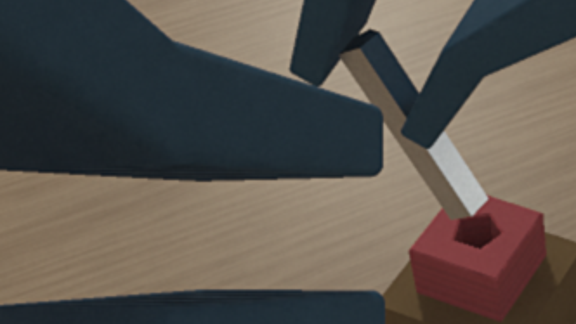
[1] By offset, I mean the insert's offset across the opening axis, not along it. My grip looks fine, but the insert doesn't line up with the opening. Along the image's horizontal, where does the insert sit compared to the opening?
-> To the left of it.

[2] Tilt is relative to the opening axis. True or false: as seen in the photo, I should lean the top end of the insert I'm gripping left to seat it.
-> False

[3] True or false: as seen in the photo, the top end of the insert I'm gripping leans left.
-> True

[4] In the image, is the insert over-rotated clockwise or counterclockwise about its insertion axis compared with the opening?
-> counterclockwise

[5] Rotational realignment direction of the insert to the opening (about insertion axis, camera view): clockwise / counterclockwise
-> clockwise

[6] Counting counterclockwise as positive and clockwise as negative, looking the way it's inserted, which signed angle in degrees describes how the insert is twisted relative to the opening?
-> 7.1°

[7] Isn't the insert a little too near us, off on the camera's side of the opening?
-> Yes

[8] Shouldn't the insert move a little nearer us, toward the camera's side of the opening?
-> No

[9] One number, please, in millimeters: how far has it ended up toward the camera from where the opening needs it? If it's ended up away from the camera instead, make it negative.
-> +6.4 mm

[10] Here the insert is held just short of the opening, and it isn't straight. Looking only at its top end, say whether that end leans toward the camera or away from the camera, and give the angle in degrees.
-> Away from the camera, 17.7°

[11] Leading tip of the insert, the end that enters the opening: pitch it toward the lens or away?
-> Away
